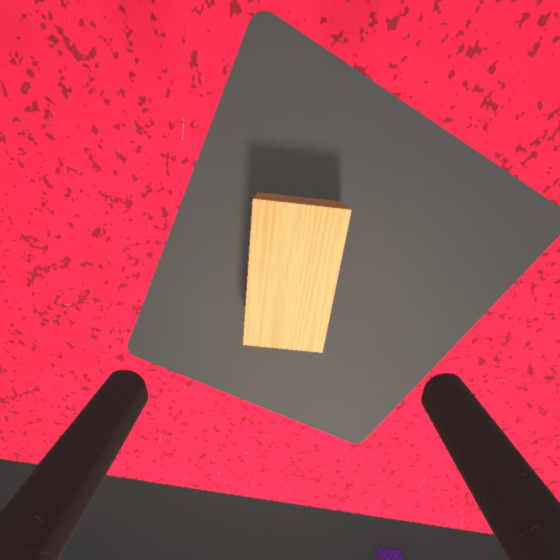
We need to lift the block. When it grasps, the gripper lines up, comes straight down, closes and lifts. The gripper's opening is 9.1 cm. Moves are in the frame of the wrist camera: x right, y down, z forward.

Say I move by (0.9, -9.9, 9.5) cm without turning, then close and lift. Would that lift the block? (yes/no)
no
